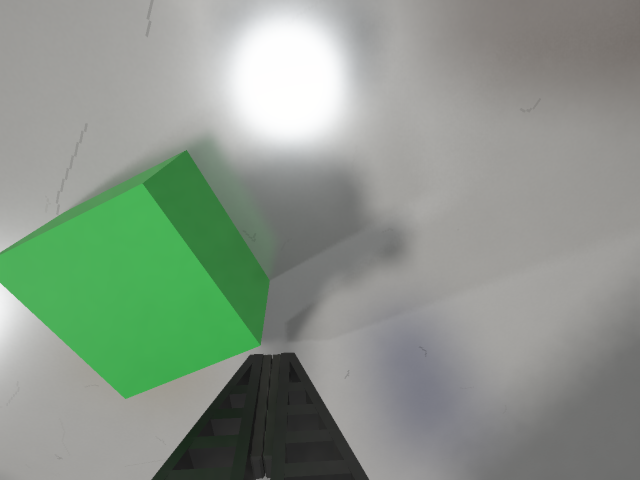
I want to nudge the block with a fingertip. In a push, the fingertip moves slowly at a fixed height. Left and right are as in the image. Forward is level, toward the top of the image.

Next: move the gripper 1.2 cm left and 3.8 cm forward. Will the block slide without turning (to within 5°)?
No
